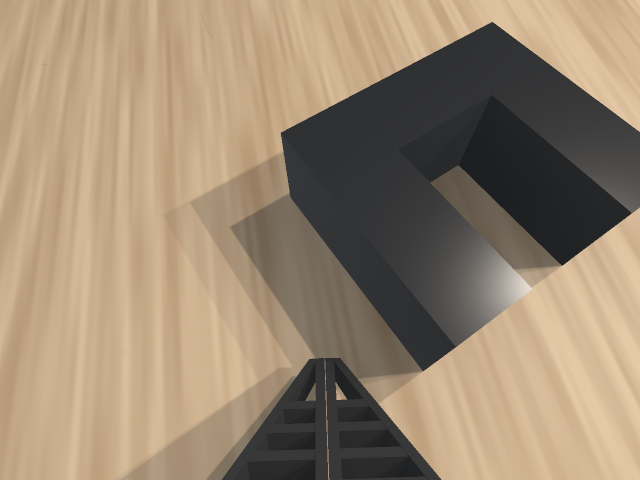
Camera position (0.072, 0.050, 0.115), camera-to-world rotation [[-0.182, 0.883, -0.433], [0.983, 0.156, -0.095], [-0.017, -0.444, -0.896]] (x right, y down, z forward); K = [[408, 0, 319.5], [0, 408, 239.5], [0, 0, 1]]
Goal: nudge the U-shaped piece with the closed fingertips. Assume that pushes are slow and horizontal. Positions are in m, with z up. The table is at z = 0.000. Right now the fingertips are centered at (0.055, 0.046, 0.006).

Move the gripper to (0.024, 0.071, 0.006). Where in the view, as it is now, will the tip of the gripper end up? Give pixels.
(428, 273)

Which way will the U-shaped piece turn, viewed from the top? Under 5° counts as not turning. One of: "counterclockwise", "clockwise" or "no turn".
counterclockwise
